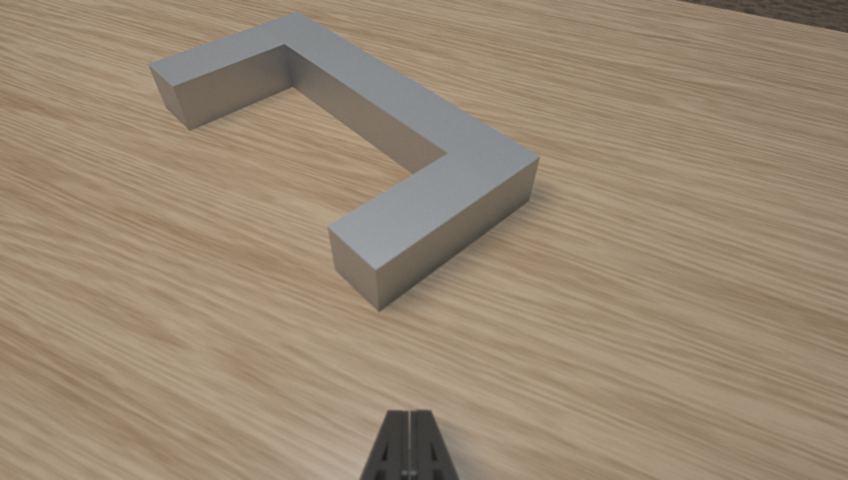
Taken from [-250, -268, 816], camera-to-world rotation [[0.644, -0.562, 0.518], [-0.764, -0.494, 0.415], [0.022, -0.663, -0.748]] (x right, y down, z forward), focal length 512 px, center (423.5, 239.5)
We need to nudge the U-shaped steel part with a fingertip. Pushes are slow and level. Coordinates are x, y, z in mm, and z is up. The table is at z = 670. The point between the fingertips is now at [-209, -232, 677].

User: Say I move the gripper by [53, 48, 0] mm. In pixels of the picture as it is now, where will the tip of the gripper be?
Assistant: [406, 234]

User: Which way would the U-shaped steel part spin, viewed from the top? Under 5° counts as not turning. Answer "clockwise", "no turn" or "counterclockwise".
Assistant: no turn

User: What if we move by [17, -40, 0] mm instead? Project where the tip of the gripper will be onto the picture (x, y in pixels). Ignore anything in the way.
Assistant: [570, 479]
